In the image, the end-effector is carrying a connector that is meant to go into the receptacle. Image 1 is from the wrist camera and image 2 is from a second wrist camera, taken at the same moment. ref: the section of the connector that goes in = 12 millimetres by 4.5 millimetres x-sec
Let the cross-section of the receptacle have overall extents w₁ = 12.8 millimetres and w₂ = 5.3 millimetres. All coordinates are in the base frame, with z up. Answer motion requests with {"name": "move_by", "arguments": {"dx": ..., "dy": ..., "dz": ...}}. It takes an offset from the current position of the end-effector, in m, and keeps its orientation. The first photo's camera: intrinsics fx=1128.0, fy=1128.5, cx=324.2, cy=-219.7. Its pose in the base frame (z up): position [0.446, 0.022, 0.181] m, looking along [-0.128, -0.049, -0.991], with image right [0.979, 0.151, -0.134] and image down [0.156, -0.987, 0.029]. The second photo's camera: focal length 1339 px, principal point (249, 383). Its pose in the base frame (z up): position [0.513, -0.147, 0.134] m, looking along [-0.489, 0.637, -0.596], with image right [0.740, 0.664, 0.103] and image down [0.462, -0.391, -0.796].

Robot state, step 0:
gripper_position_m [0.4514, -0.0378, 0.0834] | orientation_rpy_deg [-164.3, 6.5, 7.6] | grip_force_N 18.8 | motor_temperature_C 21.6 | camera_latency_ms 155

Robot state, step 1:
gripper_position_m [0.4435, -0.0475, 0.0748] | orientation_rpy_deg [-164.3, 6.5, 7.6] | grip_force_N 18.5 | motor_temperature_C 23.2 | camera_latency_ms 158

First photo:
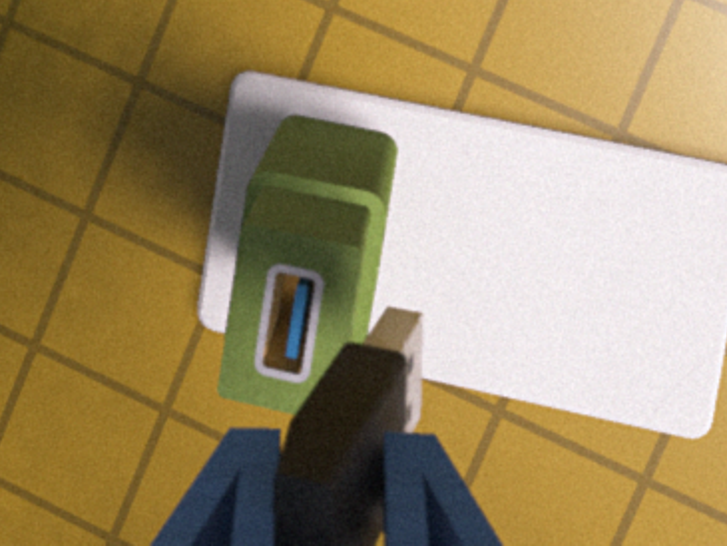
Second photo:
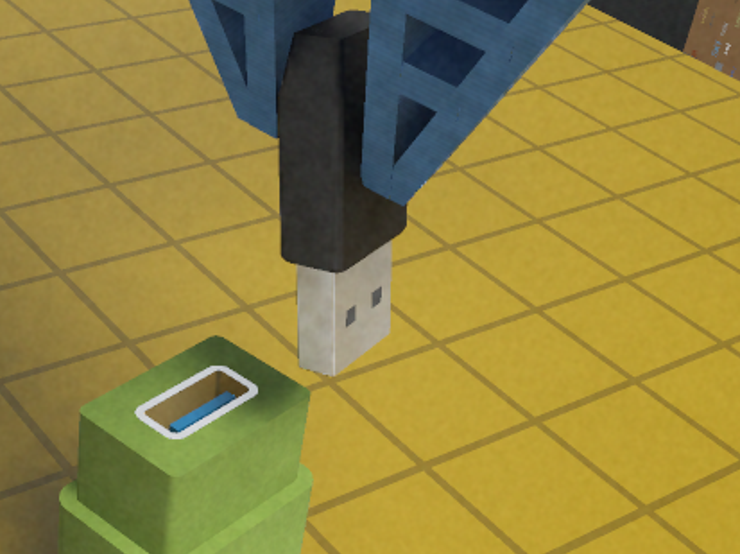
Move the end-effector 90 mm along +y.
{"name": "move_by", "arguments": {"dx": 0.0000, "dy": 0.0900, "dz": 0.0000}}
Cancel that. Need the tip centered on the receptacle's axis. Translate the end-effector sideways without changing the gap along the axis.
{"name": "move_by", "arguments": {"dx": -0.0149, "dy": -0.0056, "dz": 0.0000}}
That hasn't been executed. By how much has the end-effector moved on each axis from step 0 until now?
[-0.0079, -0.0097, -0.0086]
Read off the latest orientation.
[-164.3, 6.5, 7.6]
